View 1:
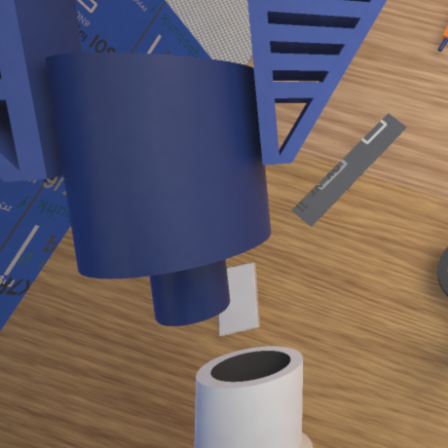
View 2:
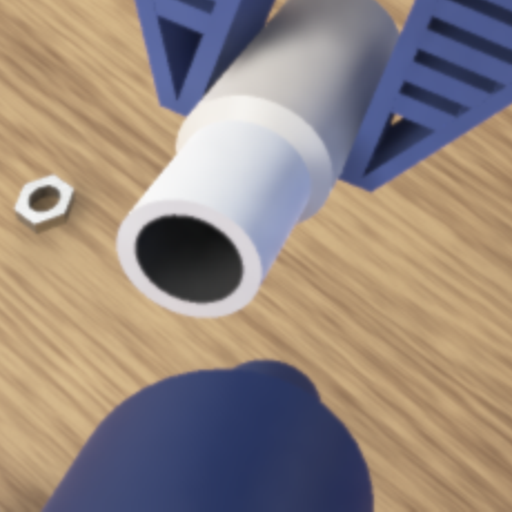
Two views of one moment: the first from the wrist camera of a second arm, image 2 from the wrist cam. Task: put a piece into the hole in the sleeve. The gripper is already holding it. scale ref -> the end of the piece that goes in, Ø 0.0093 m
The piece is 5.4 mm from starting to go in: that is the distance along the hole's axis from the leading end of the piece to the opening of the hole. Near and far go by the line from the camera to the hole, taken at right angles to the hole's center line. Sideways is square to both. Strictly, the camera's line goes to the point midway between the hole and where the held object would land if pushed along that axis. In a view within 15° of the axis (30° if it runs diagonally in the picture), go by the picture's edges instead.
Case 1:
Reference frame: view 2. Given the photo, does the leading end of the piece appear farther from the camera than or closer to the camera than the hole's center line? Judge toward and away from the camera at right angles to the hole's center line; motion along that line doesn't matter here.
farther

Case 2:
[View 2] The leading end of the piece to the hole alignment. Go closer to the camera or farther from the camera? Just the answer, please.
closer

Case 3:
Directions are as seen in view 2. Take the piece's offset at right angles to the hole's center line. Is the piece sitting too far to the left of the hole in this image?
No

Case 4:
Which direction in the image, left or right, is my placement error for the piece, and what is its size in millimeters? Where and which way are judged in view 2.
Right, 12 mm

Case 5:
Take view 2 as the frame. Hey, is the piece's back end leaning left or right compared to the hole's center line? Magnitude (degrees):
right, 1°

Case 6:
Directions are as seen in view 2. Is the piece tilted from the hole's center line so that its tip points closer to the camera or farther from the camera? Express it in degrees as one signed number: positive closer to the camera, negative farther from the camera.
-9

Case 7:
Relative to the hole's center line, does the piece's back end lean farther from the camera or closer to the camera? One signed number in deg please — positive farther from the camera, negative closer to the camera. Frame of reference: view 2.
-9
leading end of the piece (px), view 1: [194, 311]
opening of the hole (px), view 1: [252, 364]
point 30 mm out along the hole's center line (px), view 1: [256, 141]
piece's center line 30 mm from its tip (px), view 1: [169, 104]
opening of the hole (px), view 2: [188, 259]
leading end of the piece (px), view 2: [268, 404]
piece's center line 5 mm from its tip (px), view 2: [246, 455]
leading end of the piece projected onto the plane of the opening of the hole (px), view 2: [293, 351]
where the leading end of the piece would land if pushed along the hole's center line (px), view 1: [193, 348]

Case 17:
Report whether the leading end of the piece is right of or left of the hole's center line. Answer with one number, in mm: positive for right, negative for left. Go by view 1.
-7

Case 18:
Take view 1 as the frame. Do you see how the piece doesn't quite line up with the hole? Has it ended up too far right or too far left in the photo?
It's ended up too far left.
